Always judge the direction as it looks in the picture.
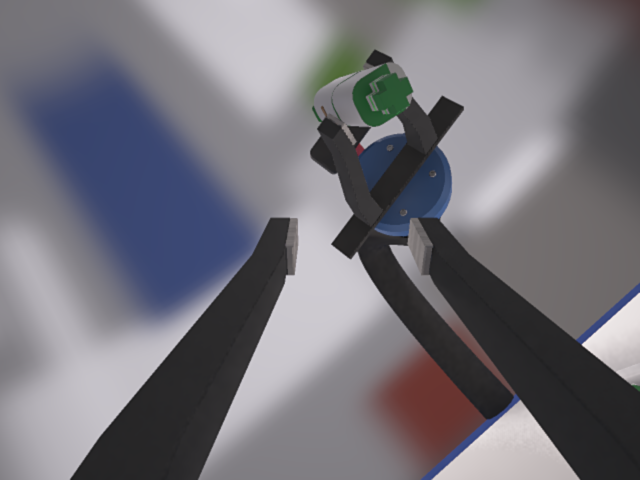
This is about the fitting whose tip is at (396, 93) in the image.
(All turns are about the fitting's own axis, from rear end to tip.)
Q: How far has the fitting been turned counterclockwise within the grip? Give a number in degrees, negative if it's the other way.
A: -21.6
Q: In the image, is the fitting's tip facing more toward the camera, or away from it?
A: Toward
